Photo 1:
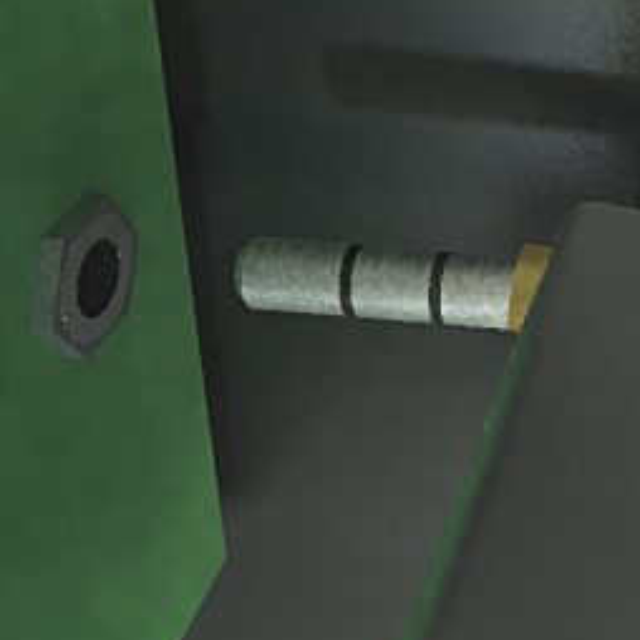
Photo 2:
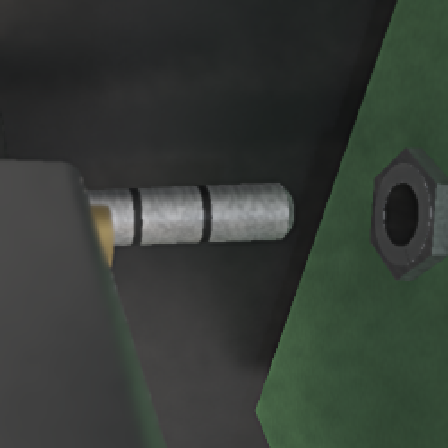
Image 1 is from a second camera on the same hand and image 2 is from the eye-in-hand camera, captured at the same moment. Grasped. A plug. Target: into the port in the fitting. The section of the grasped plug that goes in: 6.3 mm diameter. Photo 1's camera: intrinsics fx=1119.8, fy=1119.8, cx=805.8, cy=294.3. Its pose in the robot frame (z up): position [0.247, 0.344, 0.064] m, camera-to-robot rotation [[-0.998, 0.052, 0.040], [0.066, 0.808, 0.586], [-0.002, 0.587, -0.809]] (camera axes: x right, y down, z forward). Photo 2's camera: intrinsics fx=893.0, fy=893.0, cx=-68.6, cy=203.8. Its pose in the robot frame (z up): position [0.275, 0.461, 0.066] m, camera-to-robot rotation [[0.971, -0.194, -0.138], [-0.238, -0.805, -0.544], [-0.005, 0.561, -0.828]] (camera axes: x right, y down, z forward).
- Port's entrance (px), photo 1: (98, 278)
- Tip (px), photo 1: (245, 271)
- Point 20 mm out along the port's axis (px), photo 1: (339, 318)
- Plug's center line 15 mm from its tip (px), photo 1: (421, 285)
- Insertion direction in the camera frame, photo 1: [-0.98, -0.17, -0.12]
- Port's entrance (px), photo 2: (401, 214)
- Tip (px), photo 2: (287, 210)
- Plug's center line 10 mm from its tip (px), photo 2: (196, 214)
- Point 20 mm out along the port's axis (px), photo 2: (218, 208)
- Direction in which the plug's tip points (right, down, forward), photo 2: [1.00, -0.04, -0.05]
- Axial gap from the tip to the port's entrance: 11.3 mm
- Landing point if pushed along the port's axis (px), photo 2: (387, 214)
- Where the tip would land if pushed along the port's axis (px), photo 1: (109, 248)
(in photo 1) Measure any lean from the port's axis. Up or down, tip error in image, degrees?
Down 5°
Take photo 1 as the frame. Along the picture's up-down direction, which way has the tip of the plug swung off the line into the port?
Downward
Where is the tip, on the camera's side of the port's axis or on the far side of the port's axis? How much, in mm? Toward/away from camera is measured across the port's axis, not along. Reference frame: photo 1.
0.8 mm to the far side
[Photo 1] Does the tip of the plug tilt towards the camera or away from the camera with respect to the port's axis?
Away
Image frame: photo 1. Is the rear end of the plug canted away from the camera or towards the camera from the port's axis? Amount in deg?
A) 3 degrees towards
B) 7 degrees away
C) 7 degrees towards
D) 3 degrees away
A
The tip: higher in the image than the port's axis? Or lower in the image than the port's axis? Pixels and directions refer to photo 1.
Higher
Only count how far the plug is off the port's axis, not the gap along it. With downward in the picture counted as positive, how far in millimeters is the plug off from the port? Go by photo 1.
-2.7 mm
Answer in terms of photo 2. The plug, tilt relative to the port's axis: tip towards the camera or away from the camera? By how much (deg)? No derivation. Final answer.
4 degrees towards
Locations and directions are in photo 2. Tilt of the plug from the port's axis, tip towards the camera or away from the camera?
Towards
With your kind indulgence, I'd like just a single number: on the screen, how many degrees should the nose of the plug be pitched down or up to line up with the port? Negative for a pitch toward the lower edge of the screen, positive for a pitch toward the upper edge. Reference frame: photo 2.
-4°
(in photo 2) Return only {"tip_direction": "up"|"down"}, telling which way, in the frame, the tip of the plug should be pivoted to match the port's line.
{"tip_direction": "down"}
